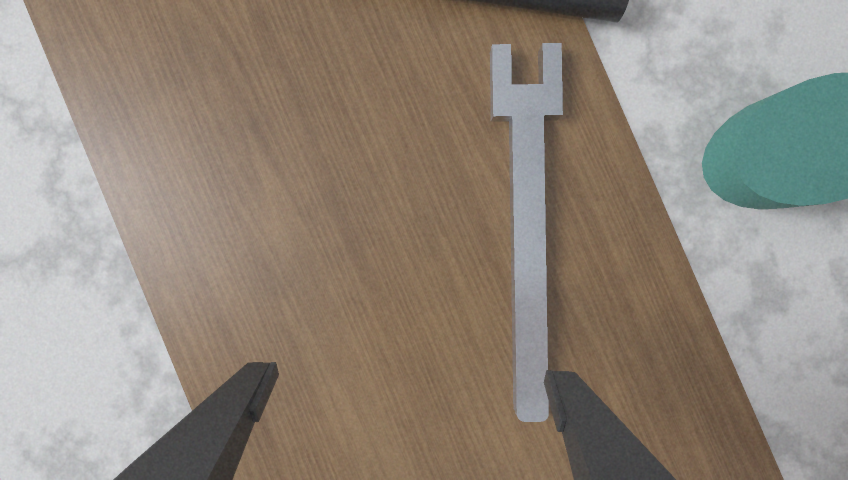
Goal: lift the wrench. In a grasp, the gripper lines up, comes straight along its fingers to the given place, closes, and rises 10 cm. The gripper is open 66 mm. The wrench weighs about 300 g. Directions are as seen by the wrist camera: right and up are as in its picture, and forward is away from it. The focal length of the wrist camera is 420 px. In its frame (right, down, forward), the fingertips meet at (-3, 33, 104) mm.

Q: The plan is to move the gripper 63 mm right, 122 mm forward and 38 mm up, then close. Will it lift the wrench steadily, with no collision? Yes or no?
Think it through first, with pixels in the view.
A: Open fingertips: (472, 229) and (595, 231)
Their height above the table: 9 mm
Way in: clear.
The fingers overlap it by 2 mm from their tips.
Width at the pads: 16 mm
Once gripped, the pads press on it head-on.
Weight: about 300 g
Center of mass: (527, 214)
The pads can hold that.
Answer: Yes

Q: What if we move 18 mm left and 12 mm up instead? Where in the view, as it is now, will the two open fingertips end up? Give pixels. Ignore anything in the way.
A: (206, 321) and (471, 328)
